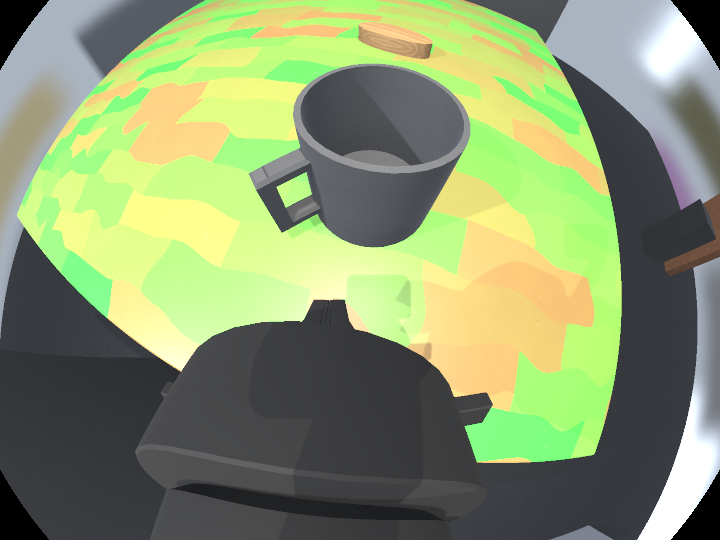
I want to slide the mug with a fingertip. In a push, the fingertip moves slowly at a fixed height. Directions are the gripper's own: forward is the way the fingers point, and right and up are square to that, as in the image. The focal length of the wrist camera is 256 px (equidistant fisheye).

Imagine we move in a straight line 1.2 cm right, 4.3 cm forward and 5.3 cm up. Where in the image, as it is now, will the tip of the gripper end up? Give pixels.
[356, 182]

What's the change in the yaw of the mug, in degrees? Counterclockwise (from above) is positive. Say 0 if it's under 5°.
0
